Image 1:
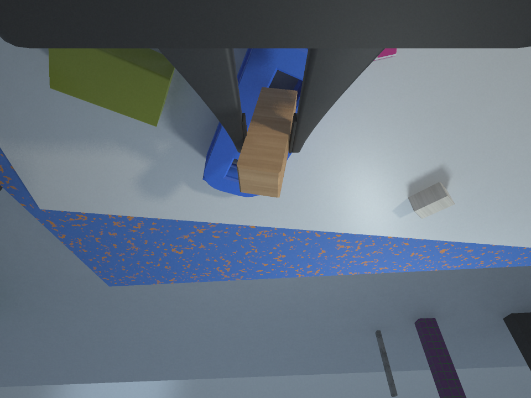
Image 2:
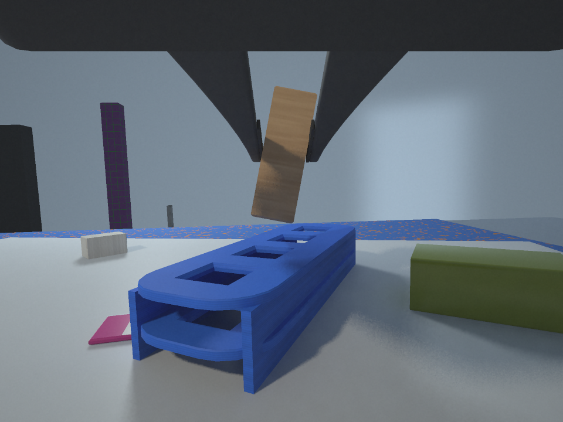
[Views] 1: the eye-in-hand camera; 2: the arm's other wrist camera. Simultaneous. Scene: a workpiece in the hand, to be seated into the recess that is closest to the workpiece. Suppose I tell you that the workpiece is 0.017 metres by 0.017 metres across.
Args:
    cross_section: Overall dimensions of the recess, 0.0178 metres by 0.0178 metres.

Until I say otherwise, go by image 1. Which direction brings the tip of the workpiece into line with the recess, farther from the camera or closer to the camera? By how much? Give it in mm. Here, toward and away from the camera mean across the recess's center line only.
Farther, 2.9 mm
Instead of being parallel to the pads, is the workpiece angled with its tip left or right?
Right
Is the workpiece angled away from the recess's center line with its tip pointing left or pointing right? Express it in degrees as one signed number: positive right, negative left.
13
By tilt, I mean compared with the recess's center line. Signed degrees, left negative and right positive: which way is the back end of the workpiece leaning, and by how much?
-13°
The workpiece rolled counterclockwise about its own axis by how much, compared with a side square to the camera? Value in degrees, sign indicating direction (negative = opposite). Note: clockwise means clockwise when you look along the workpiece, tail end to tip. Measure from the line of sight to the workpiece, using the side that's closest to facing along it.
10
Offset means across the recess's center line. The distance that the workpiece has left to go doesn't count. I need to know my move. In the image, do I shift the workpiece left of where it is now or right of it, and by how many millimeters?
Right of it, 3.6 mm
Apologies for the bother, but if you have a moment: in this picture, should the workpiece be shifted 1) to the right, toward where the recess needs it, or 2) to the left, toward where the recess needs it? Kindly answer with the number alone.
1
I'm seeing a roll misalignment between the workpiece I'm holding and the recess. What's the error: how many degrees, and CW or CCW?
24° CCW
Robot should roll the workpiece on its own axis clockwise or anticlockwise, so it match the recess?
clockwise
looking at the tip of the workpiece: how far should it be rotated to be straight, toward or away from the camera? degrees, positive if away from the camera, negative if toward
+3°
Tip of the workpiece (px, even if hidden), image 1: (279, 103)
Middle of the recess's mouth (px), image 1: (285, 92)
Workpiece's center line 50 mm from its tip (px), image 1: (259, 179)
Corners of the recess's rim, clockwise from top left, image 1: (277, 71), (307, 84), (292, 111), (263, 100)
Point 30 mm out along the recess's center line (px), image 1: (289, 125)
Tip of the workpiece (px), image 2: (272, 219)
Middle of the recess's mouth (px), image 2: (264, 251)
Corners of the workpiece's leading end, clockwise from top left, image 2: (252, 216), (255, 215), (289, 221), (291, 223)
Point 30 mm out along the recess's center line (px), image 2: (261, 181)
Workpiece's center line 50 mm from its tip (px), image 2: (294, 101)
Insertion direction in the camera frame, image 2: [0.02, 1.00, 0.10]
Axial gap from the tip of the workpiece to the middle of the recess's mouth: 14.2 mm
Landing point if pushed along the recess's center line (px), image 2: (273, 252)
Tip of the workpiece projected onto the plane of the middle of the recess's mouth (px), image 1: (277, 88)
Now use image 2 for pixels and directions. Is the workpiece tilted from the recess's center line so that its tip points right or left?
Left
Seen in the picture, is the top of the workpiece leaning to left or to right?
right
